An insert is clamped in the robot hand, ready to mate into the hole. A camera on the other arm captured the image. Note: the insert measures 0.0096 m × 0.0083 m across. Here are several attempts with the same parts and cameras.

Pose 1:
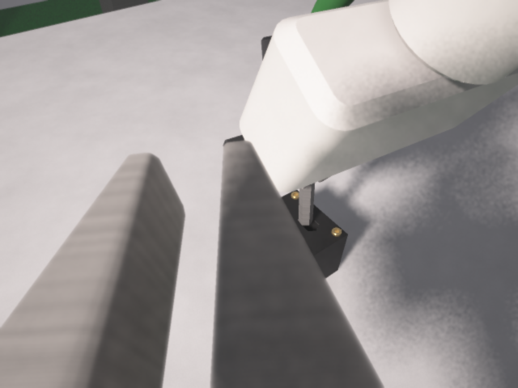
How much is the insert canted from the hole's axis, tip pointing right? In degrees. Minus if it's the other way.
4
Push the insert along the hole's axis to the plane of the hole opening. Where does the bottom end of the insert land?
[305, 223]
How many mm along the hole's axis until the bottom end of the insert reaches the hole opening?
2.7 mm

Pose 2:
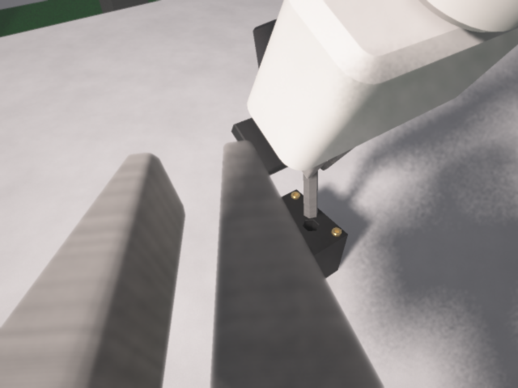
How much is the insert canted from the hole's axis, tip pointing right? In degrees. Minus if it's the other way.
7
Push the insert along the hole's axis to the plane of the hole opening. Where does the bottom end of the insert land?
[309, 223]
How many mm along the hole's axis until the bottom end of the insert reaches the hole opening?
10.0 mm

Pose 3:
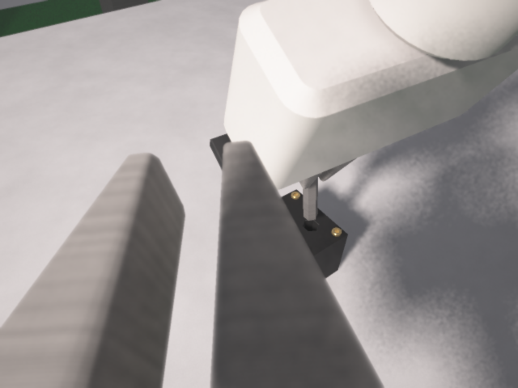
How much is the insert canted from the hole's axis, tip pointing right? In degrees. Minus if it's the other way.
6
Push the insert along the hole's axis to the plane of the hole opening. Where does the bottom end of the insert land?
[309, 223]
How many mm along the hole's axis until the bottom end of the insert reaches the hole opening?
8.5 mm

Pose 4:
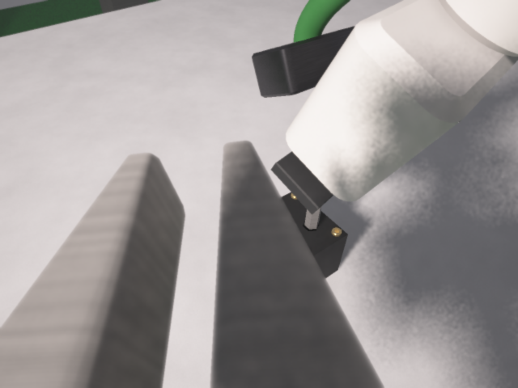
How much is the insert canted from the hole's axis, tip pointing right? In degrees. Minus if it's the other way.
0
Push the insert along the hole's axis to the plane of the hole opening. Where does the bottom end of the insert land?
[311, 225]
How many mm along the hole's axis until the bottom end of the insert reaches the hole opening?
1.4 mm

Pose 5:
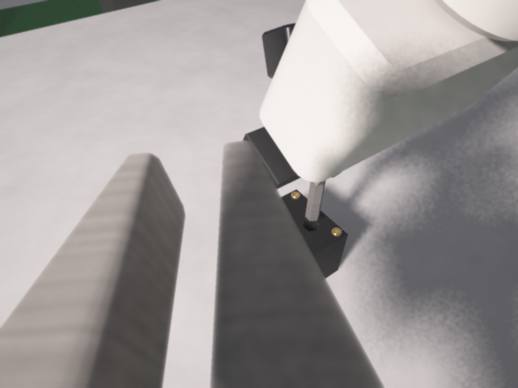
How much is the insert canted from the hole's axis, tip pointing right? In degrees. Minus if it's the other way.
0
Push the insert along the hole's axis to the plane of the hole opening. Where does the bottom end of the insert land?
[310, 225]
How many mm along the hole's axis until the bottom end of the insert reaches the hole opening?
9.1 mm

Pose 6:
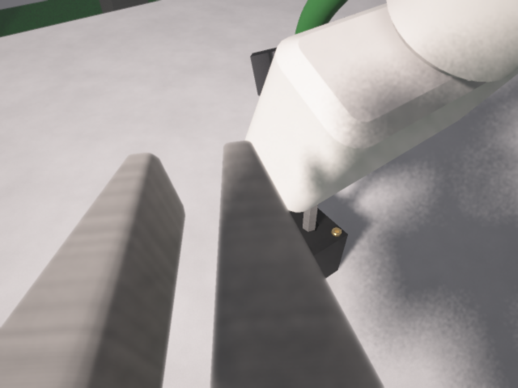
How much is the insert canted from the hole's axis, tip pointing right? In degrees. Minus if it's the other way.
2
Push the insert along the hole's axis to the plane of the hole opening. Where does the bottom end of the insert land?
[308, 227]
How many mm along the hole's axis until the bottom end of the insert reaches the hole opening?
1.0 mm
